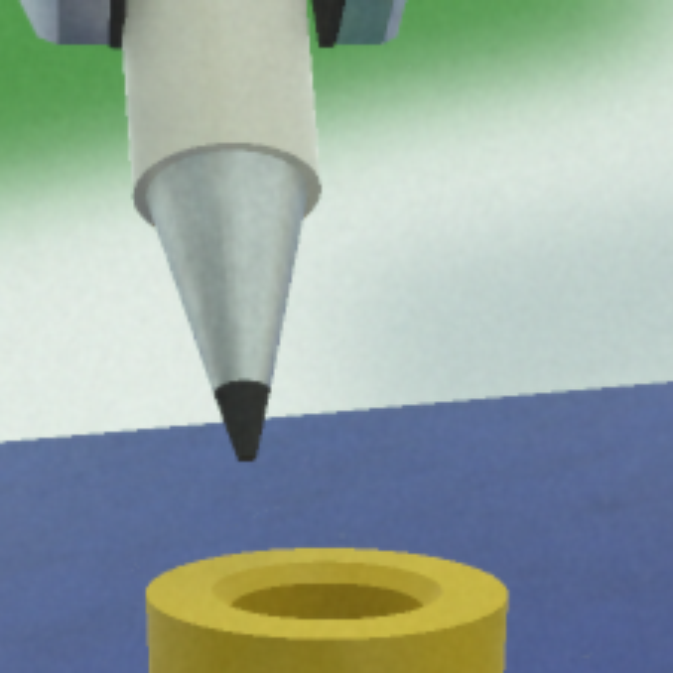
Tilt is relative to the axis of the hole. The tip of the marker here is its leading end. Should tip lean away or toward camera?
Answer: away

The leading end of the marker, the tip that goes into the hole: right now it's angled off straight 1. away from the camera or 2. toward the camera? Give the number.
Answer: 2

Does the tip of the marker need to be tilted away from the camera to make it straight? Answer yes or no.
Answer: yes

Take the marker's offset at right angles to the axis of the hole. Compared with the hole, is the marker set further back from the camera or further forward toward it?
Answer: Further forward

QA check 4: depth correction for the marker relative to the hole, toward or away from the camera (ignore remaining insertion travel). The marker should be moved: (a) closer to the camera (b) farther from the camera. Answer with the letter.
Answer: b

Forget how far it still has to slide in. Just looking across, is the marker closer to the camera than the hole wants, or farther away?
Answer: closer

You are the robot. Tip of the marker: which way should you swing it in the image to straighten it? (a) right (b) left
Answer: b

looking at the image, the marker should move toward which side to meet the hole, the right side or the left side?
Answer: the right side

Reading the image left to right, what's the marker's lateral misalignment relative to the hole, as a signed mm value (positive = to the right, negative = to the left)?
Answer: -7 mm
